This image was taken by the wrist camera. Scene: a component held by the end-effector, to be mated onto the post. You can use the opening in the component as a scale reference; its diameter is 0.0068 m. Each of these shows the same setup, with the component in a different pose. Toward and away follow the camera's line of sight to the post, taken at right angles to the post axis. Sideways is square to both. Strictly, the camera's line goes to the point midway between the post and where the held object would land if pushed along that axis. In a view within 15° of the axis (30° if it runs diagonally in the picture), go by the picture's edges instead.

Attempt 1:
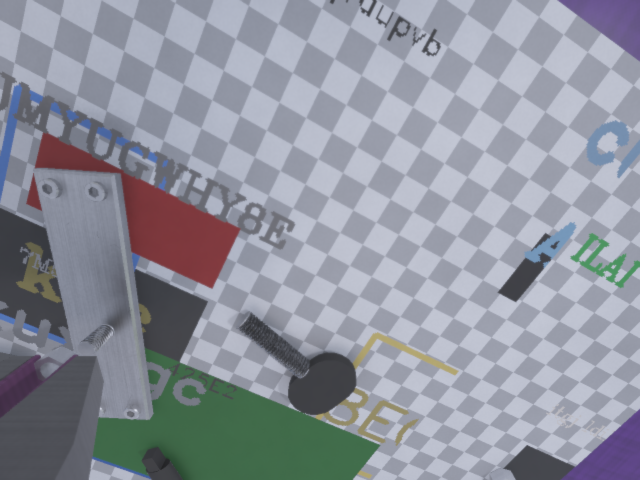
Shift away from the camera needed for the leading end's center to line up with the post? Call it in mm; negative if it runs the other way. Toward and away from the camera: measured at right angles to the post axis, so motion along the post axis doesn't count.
+1
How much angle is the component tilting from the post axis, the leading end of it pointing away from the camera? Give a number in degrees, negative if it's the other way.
0
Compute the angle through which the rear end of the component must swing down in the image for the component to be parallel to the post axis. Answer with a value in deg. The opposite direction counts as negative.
+1
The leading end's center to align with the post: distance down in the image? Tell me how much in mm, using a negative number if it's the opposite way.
+1
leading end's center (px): [66, 360]

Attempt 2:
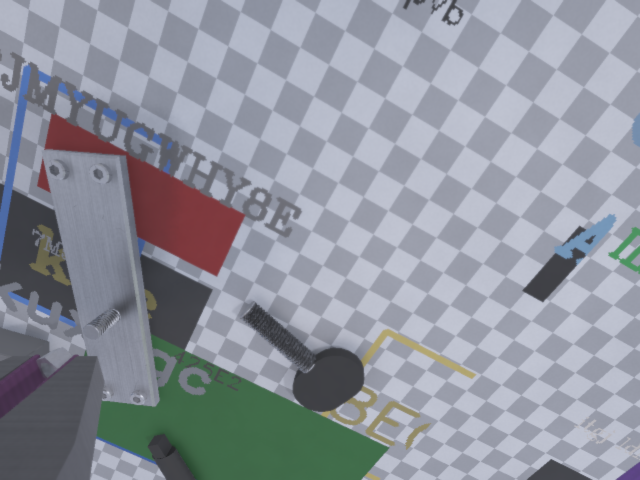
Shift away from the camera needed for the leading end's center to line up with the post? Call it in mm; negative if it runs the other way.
-2
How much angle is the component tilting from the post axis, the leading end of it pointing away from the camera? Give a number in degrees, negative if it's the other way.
-12
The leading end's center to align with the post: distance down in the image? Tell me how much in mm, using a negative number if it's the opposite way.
-2
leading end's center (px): [67, 360]
